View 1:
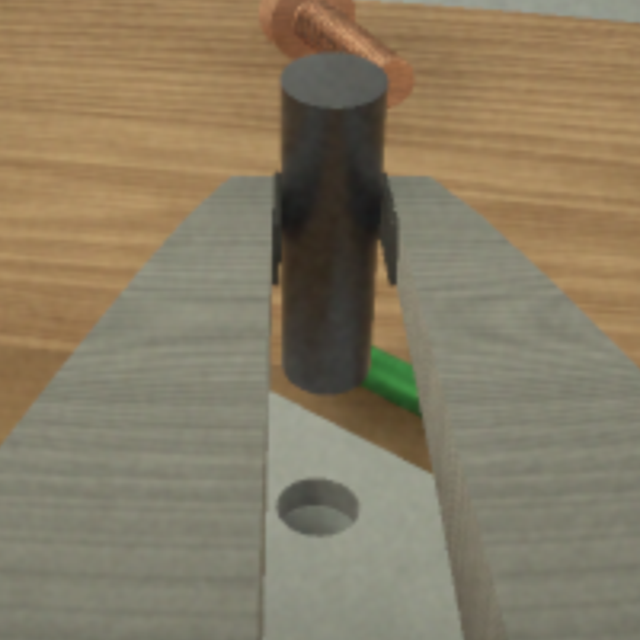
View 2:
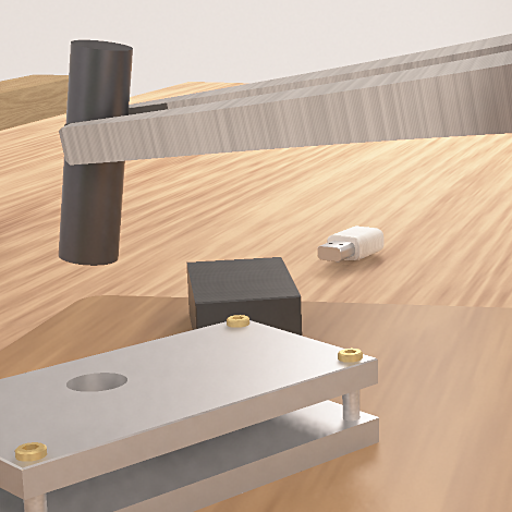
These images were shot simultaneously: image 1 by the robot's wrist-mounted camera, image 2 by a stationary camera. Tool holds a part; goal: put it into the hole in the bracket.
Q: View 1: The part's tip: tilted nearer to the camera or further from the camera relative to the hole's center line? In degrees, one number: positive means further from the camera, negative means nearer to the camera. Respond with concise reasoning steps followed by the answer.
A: If it were straight, the part would be seen about 53° from end-on
It's seen about 45° from end-on
Its tail end leans 53 - 45 = 8° nearer to the camera, so its tip points further from the camera
Answer: 8
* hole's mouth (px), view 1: (318, 506)
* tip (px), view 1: (326, 363)
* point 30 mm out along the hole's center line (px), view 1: (325, 383)
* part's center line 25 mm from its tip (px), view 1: (329, 249)
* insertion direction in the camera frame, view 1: [-0.02, 0.89, 0.46]
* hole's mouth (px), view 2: (97, 382)
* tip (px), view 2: (88, 256)
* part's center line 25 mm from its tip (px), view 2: (94, 163)
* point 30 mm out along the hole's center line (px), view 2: (89, 273)
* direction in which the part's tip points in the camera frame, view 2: [-0.15, 0.95, 0.26]
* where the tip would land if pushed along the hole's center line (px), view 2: (97, 382)
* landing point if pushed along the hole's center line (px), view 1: (317, 506)
